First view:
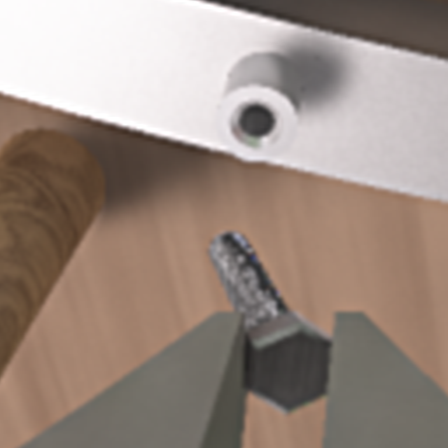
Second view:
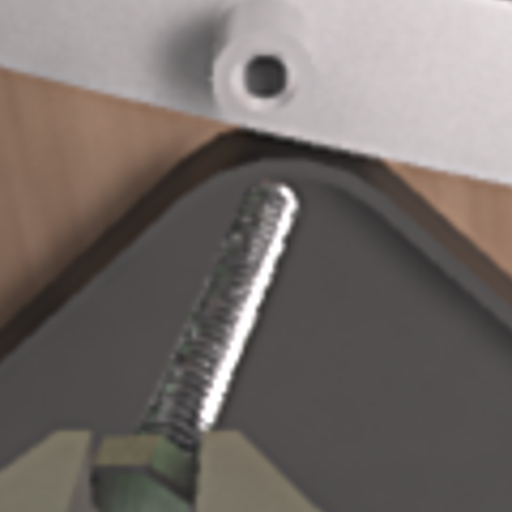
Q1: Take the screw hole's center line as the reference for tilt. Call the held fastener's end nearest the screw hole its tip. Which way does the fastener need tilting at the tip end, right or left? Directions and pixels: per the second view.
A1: Left
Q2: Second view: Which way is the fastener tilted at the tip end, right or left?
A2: Right
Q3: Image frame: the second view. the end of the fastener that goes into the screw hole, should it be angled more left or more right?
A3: left
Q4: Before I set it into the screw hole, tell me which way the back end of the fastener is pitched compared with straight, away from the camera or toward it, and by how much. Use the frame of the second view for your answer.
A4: Away from the camera by 13°
